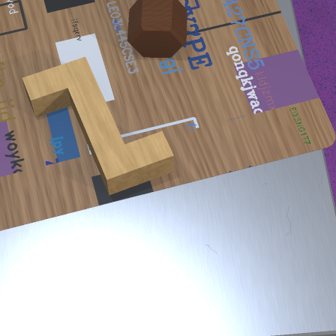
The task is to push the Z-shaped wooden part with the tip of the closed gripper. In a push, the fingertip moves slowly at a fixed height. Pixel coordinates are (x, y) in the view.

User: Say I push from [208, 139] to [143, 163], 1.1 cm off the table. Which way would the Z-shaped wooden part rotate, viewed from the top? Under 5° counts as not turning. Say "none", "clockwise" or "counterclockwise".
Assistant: clockwise
